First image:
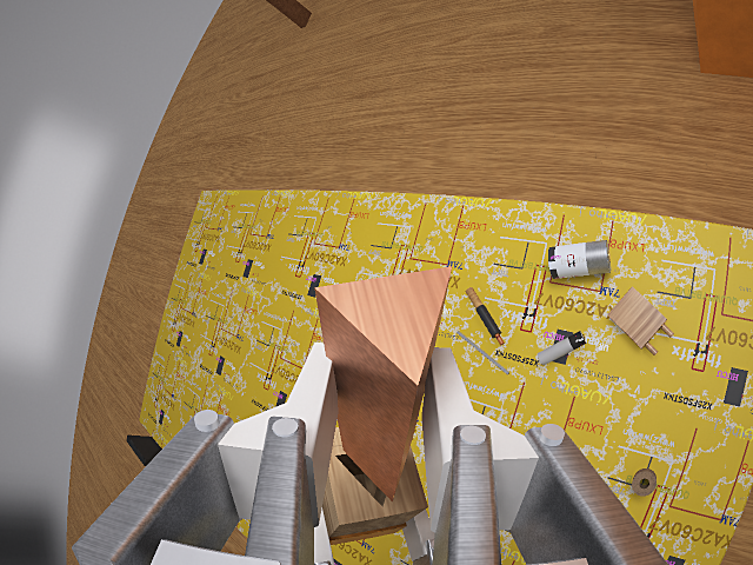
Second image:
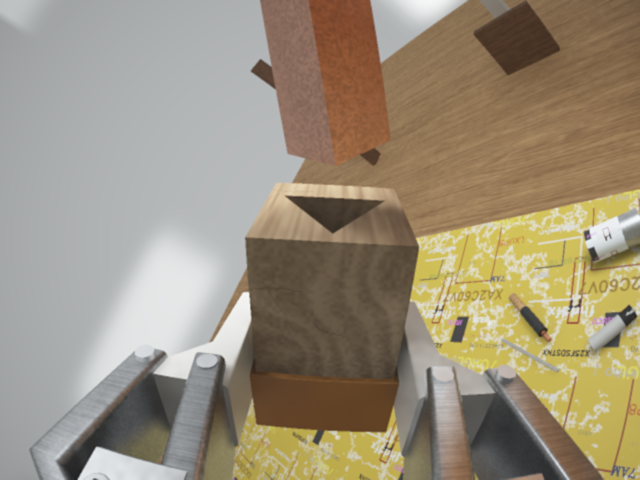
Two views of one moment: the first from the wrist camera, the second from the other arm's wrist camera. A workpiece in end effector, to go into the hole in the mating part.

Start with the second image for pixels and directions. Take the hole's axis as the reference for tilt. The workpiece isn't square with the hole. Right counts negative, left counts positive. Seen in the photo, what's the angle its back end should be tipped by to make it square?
-11°
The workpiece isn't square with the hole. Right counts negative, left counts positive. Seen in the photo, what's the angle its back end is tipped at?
11°
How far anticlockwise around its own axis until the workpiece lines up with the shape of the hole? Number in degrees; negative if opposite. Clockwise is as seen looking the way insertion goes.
1
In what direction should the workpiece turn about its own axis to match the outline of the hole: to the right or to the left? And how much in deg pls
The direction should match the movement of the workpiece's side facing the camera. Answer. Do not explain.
Right, 1°
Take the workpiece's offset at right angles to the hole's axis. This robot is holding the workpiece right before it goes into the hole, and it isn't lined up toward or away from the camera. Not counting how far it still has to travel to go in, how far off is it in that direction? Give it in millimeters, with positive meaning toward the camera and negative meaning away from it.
+2.0 mm
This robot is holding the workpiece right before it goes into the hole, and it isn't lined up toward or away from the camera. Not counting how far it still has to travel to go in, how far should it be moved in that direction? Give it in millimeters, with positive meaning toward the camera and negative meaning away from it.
-2.0 mm
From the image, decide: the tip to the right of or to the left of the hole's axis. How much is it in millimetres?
Right, 0.2 mm
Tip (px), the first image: [382, 462]
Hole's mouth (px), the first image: [373, 469]
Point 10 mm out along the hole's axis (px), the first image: [378, 461]
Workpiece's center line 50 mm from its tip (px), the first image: [387, 410]
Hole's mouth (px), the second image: [334, 207]
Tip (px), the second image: [337, 151]
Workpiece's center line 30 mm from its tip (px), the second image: [317, 26]
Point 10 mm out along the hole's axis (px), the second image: [335, 169]
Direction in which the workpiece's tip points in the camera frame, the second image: [0.16, 0.91, 0.39]
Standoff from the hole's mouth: 14.9 mm
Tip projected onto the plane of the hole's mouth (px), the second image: [334, 210]
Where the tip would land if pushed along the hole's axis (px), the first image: [375, 473]
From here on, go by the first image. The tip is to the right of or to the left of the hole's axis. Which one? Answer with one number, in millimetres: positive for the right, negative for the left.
0.7
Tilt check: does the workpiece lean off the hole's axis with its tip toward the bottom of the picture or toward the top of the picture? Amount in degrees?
Up, 2°
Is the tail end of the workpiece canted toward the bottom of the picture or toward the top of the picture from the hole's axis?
Down
